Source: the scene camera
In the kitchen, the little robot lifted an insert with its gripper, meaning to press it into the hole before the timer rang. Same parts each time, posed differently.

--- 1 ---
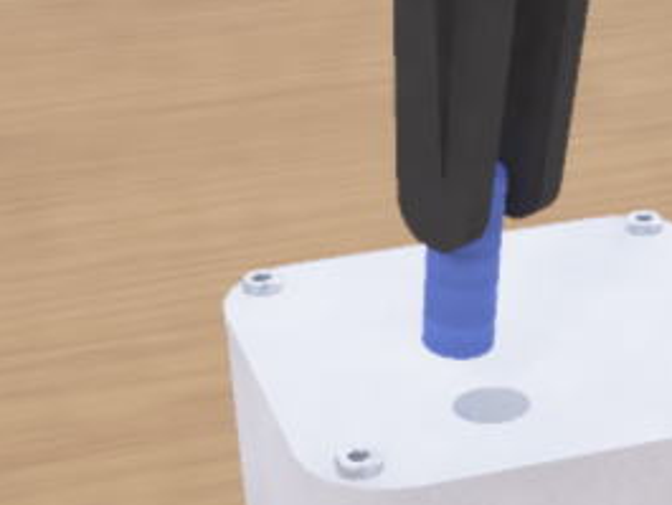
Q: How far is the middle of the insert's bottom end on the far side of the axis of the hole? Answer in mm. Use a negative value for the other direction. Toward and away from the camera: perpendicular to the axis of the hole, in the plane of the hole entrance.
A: -2.6
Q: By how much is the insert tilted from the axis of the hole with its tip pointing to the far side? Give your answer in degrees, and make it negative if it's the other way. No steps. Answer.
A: 5
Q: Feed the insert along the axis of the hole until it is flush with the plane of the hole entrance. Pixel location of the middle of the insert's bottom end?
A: (461,418)

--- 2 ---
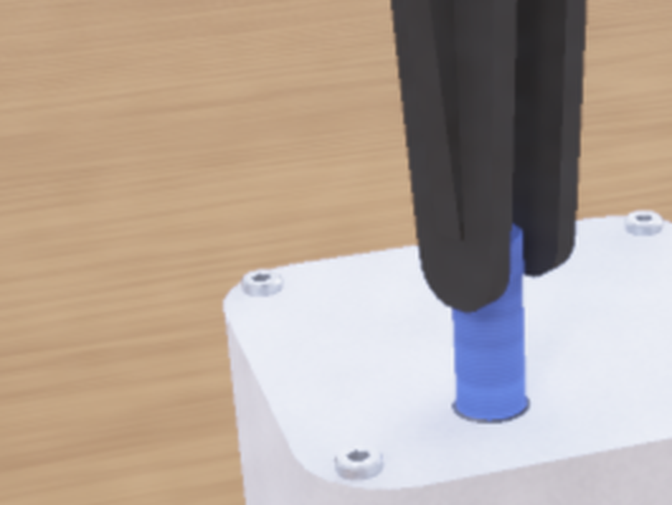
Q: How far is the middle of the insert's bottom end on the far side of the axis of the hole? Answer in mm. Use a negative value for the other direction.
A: 0.0
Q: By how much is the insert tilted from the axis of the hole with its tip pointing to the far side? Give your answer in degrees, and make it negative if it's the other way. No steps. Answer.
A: 0
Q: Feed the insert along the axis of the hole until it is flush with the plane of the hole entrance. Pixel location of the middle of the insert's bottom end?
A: (491,404)

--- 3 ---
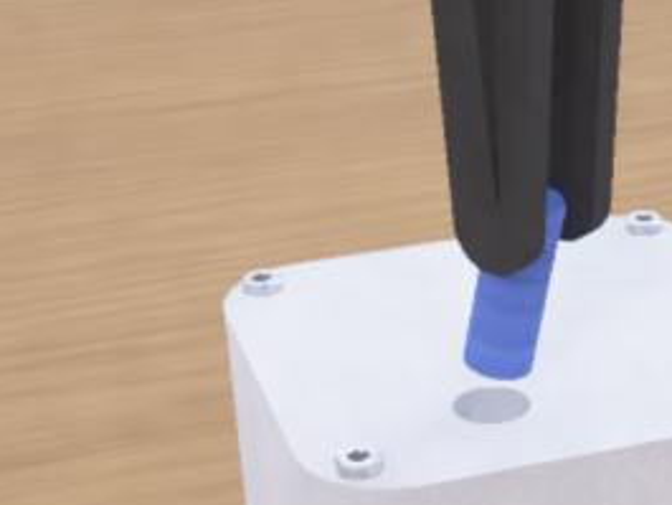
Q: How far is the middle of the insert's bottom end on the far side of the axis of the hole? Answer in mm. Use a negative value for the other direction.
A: 1.0
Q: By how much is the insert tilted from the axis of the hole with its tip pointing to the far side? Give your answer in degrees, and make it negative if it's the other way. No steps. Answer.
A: 3
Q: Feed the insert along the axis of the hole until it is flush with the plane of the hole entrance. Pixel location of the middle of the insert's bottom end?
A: (498,400)

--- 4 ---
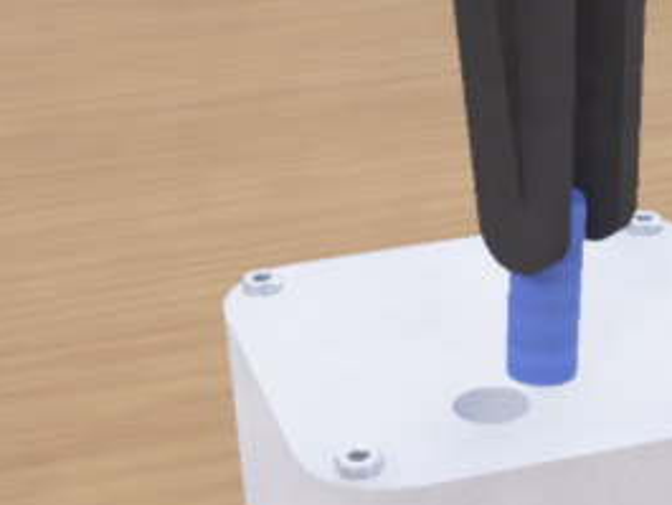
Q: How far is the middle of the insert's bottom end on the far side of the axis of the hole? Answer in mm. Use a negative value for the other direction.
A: -1.4
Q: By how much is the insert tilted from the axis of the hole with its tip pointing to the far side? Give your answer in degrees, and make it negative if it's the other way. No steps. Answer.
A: -2
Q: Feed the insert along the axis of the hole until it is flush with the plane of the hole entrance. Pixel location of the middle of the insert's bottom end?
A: (542,409)

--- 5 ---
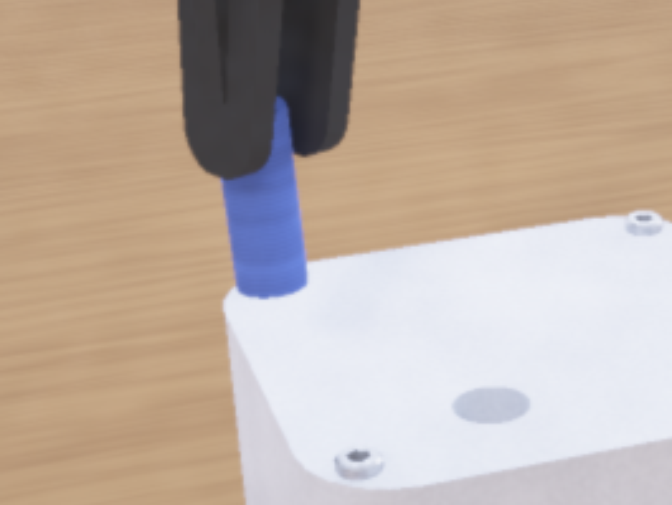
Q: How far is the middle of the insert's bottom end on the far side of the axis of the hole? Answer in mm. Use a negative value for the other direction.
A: 6.0
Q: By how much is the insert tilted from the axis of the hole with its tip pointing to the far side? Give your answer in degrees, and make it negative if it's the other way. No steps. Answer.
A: -2
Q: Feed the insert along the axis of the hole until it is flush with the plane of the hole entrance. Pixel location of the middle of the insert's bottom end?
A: (283,392)

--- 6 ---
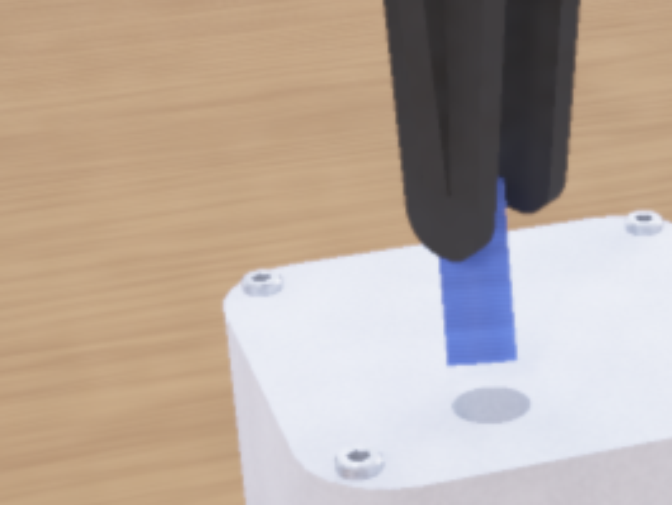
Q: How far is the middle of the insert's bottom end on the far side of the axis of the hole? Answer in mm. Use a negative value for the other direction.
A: 1.0
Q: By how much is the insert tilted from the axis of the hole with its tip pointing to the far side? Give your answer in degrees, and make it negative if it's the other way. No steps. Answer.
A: -25
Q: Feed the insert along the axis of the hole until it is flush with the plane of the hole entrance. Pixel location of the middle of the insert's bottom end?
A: (483,400)

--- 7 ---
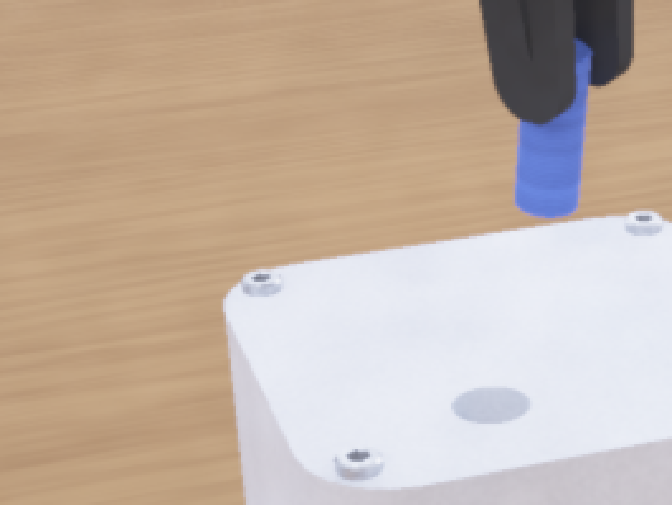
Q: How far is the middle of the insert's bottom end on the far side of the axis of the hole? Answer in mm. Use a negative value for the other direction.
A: 30.0
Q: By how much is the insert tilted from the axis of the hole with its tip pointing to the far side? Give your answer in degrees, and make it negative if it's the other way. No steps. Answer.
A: 7
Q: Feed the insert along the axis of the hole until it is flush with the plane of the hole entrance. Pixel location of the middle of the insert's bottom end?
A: (548,285)

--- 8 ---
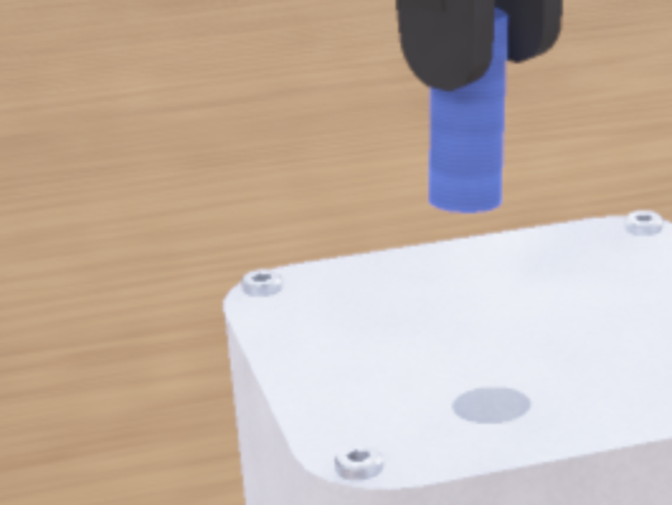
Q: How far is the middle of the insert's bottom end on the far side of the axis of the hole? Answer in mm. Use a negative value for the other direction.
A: 4.5
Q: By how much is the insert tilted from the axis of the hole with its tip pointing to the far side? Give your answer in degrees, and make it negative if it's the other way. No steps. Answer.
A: -4
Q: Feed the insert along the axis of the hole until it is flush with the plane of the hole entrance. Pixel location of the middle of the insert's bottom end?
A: (472,386)
